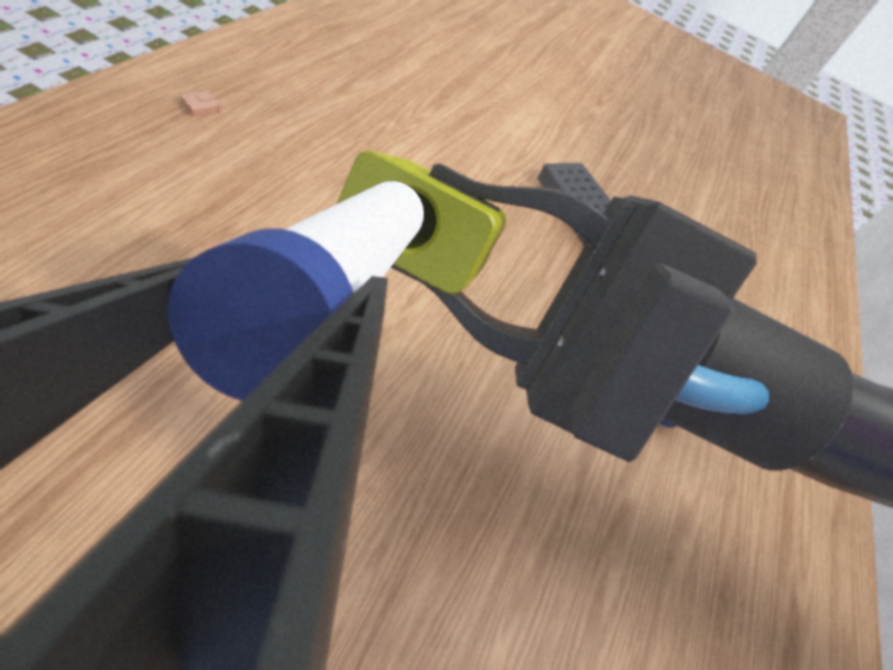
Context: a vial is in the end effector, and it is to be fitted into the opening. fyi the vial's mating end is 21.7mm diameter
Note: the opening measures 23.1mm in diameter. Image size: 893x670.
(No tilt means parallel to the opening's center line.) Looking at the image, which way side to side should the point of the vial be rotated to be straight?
Right

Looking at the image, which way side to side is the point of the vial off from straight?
Left

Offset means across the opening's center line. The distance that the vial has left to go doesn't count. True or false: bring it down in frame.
True

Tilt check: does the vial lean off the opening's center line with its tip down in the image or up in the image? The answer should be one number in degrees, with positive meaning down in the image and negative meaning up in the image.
-6

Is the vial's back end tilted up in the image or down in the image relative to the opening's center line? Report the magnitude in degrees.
down, 6 degrees

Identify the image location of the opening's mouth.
(407, 220)

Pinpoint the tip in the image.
(393, 212)

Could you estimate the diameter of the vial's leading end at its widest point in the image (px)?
56 px

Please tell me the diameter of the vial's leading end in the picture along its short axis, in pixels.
53 px

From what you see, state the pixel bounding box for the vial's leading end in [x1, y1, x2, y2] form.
[366, 184, 420, 239]

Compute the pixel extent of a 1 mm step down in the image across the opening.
2.6

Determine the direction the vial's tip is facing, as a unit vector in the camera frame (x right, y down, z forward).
[0.09, -0.35, 0.93]

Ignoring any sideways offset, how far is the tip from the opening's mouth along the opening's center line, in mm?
22 mm

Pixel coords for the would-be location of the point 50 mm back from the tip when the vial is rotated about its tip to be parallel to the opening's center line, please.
(341, 218)

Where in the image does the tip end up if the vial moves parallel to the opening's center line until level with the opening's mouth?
(408, 211)

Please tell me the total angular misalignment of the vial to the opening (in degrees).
9 degrees

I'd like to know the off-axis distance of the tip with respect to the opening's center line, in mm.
4 mm
